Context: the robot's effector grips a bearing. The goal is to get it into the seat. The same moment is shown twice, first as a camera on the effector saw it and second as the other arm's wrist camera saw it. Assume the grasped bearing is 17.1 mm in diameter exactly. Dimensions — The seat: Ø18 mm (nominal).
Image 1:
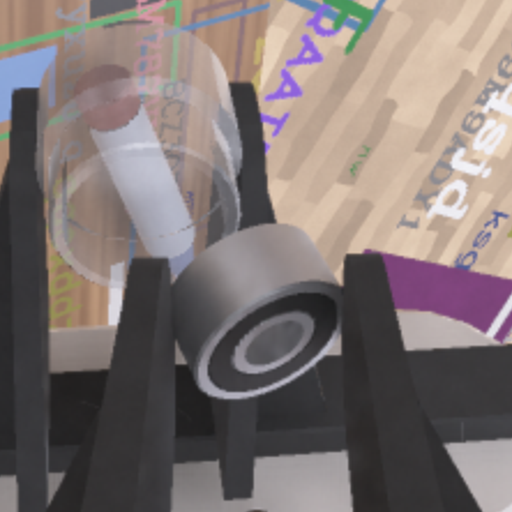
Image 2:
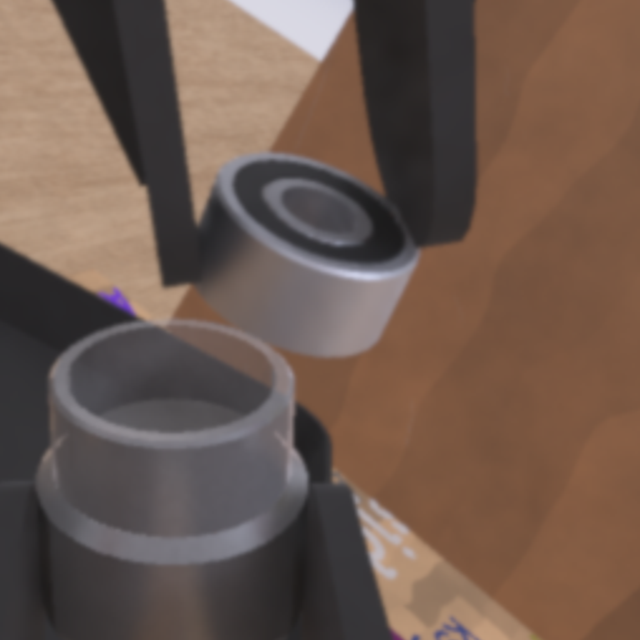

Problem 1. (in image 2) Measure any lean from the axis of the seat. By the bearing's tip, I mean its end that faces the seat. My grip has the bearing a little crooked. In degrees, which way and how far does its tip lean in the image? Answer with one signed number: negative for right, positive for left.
18°

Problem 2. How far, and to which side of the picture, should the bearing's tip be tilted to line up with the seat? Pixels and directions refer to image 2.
18° to the right

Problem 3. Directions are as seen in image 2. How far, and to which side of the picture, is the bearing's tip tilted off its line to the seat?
18° to the left

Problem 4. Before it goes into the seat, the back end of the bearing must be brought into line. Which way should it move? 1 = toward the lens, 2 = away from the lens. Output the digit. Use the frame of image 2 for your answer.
2

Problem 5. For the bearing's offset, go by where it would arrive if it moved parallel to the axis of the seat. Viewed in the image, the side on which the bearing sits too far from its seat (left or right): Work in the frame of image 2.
Right

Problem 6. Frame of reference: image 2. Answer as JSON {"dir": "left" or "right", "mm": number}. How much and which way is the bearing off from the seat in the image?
{"dir": "right", "mm": 9.5}

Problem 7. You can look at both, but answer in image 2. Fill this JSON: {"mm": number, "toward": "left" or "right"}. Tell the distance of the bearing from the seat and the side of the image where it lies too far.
{"mm": 9.5, "toward": "right"}
